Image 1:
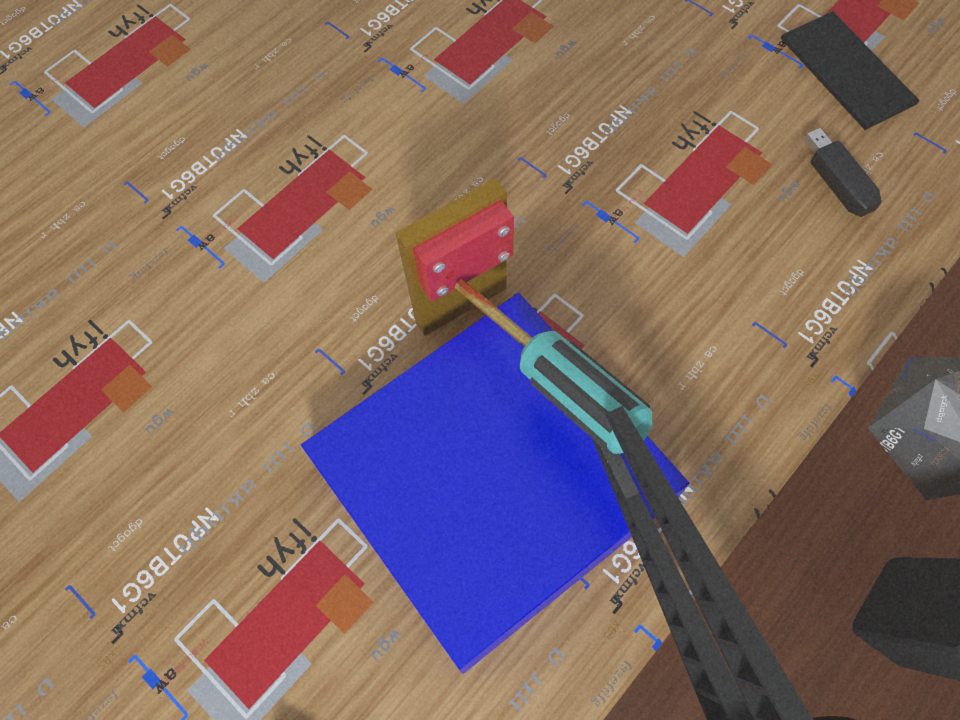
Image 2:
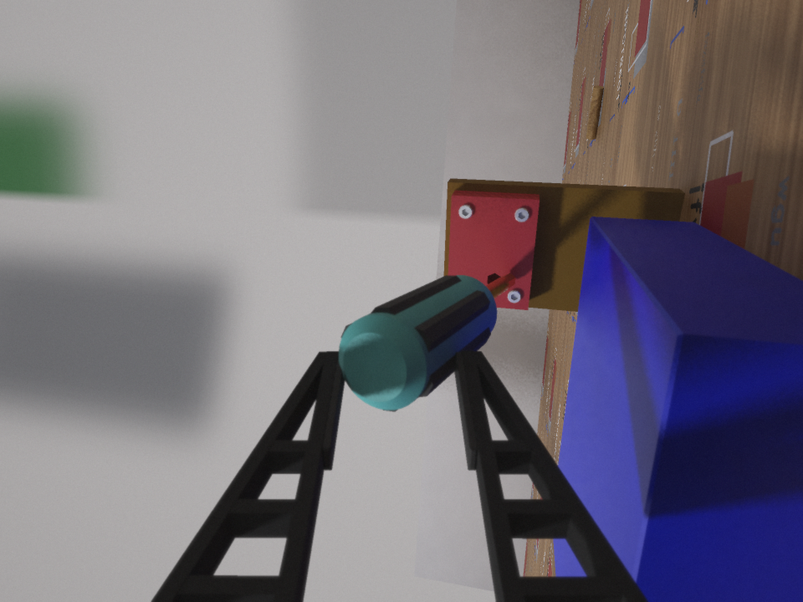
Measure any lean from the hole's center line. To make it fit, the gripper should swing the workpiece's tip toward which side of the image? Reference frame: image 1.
Right
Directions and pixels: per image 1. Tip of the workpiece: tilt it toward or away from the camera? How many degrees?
Toward, 12°
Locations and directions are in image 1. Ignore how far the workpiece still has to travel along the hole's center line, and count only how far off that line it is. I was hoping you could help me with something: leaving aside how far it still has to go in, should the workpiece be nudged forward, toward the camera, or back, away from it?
forward
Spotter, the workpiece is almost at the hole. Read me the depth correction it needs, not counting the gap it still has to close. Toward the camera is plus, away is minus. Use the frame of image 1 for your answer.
+5.9 mm
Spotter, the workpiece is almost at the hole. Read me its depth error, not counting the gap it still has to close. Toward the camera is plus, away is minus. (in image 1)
-5.9 mm
